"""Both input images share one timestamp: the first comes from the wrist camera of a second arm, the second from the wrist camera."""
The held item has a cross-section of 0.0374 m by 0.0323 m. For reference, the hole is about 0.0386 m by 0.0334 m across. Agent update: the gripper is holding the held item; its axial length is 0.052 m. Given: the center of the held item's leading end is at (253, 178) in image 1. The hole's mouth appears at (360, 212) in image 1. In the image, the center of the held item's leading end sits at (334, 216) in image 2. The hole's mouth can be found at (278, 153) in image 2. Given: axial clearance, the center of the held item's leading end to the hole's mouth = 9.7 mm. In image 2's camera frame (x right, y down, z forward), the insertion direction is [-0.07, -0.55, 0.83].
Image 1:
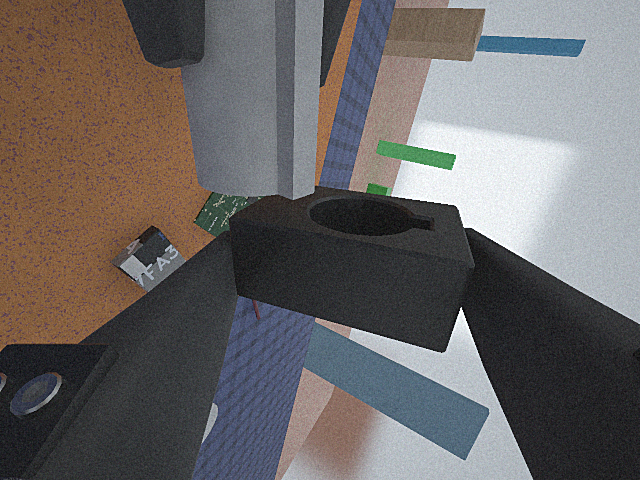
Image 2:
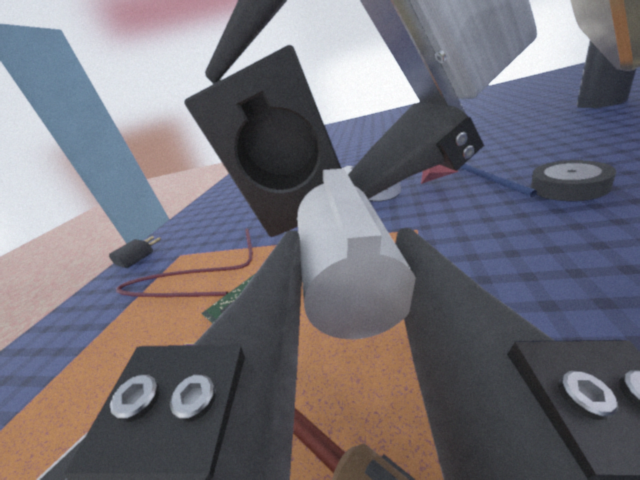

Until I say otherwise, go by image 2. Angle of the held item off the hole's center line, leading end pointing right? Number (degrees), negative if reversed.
-1
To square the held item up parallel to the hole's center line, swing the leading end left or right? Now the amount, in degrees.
right, 1°
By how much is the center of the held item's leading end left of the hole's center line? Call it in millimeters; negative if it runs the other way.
-21.0
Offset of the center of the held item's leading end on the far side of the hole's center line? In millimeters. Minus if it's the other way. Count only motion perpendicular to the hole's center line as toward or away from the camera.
+27.1
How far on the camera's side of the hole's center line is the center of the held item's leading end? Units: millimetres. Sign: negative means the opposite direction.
-27.1
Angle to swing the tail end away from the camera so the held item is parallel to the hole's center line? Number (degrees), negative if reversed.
+2
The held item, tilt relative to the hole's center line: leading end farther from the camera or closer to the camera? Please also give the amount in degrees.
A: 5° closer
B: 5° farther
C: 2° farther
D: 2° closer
C
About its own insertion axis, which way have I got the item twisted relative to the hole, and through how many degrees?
Clockwise, through 21 degrees.
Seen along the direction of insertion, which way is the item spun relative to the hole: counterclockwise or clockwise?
It's spun clockwise.
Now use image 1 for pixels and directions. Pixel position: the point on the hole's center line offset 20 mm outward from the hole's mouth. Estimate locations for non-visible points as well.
(367, 148)
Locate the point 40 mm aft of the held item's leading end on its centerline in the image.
(244, 16)
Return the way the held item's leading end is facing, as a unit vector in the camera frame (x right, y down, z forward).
[-0.05, 0.88, 0.48]
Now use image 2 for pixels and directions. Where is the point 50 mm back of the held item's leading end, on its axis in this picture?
(359, 296)
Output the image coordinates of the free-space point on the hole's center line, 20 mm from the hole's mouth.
(275, 170)
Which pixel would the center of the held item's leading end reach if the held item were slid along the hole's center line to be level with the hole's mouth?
(331, 206)
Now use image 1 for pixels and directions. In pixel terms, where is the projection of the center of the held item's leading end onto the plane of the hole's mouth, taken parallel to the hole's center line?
(255, 207)
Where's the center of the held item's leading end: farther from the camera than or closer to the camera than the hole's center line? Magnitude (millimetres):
farther, 1.0 mm
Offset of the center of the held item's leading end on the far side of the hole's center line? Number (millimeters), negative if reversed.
+1.0
